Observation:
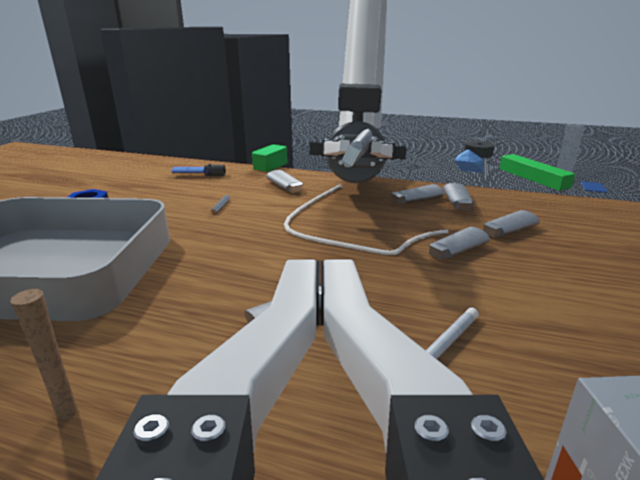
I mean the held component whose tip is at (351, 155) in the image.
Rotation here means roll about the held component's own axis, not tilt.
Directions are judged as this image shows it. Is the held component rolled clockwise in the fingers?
Yes
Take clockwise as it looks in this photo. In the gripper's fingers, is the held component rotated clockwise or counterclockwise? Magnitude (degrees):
Clockwise, 26 deg
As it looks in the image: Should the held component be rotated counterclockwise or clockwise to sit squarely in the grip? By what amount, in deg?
Counterclockwise, 26 deg
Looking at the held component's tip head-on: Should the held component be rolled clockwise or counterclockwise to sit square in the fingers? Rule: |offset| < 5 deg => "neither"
Counterclockwise
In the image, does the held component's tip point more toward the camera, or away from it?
Toward
